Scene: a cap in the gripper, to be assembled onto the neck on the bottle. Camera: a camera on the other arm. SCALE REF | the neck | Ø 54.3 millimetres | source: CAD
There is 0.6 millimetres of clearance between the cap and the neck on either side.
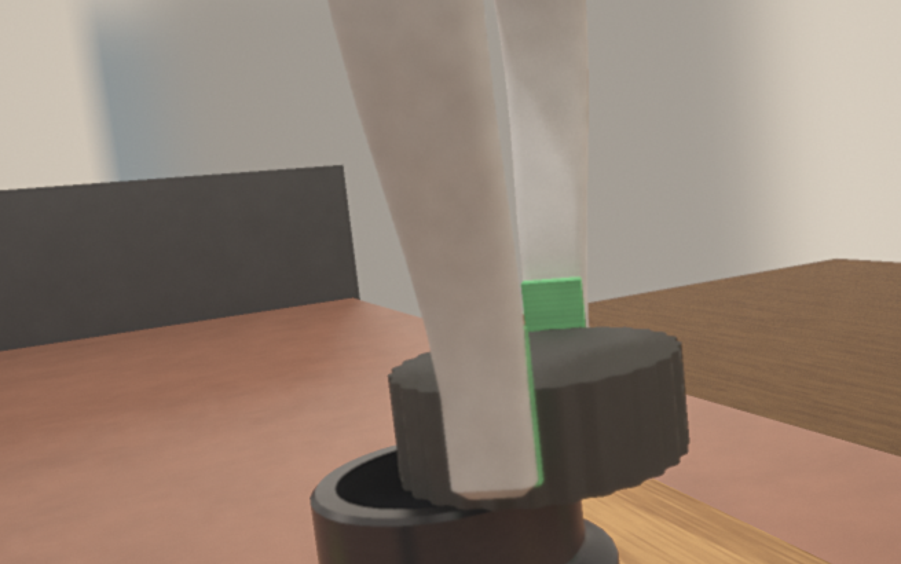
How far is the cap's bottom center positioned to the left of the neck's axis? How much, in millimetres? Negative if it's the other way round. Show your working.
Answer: Bottom at (547, 455), neck at (446, 468)
Gap along the axis ≈ 1.0 mm
Pushed straight on, it lands at (547, 459)
Its miss has a component of 101.4 px to the right
Scale that way ≈ 4.9 px/mm
Offset = 101.4 / 4.9 = 20.7 mm
So: -20.7
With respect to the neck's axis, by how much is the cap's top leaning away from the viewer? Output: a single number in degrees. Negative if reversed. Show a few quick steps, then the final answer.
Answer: If it were straight, the cap would be seen about 72° from end-on
It's seen about 72° from end-on
Its top leans 72 - 72 = 0°
So: 0
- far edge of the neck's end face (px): (449, 433)
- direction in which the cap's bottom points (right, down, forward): [0.08, 0.99, 0.12]
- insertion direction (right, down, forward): [0.08, 0.99, 0.12]
